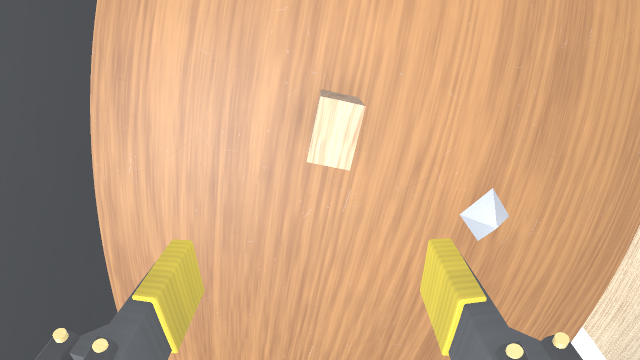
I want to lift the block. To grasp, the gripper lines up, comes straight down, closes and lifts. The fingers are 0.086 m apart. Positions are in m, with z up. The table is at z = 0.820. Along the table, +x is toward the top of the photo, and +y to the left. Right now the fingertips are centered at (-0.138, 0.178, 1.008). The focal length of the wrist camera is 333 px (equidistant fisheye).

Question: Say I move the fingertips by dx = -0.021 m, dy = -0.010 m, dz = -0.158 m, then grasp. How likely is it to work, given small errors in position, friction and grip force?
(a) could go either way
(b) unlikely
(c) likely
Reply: b

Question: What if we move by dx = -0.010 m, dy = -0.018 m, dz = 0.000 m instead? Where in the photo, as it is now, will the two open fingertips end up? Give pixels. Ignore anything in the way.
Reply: (246, 289) and (461, 283)

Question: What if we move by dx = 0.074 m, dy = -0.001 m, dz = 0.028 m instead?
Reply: (125, 74) and (494, 65)

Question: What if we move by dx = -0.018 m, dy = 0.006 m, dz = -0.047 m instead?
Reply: (222, 243) and (384, 242)

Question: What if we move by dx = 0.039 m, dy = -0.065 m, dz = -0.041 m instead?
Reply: (362, 140) and (529, 143)

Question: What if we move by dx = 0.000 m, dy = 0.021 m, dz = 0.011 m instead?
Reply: (141, 279) and (373, 287)

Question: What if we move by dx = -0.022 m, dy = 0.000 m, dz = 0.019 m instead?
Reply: (196, 340) and (425, 342)

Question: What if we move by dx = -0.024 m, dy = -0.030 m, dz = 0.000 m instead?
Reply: (279, 315) and (478, 305)

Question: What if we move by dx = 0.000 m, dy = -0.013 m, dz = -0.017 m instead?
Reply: (240, 245) and (442, 241)
